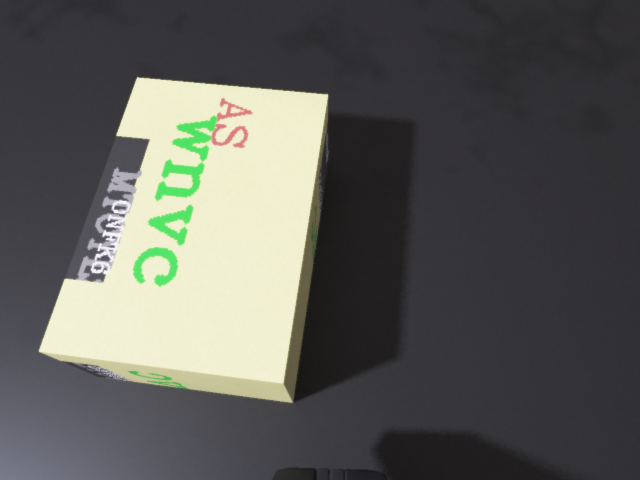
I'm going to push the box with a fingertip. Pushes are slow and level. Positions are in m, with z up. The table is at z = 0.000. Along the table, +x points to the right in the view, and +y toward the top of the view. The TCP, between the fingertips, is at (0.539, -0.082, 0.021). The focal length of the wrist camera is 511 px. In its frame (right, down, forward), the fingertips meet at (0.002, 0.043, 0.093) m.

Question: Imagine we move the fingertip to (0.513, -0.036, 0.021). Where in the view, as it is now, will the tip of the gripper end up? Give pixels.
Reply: (213, 246)

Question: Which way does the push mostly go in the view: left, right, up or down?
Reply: up

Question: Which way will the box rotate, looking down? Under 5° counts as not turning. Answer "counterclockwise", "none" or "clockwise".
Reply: none

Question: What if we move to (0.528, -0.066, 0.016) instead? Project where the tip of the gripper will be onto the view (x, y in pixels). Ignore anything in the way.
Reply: (278, 385)

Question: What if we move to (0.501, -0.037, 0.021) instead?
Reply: (156, 250)

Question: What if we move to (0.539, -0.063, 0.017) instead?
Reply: (329, 371)
